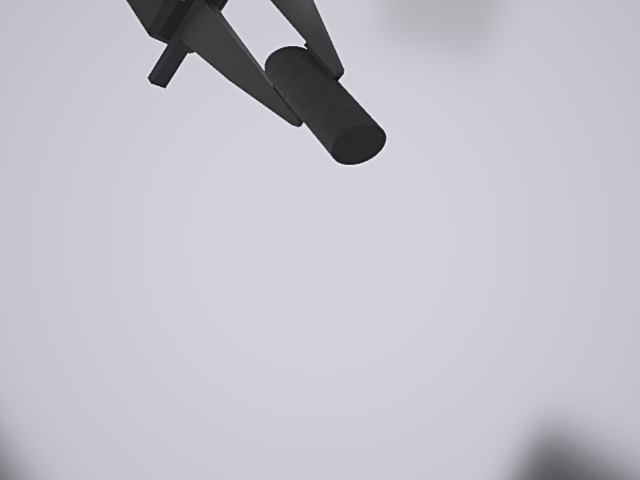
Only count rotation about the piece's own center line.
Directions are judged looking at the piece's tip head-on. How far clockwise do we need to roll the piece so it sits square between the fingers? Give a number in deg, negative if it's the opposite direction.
+8
